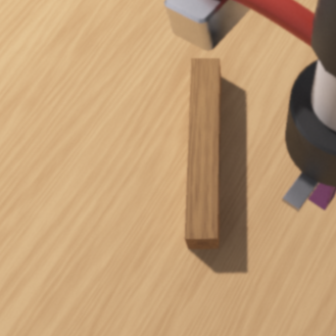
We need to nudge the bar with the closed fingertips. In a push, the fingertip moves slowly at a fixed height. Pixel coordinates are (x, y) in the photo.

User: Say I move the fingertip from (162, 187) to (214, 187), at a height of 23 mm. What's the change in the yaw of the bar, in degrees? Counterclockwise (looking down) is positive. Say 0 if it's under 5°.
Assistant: 21
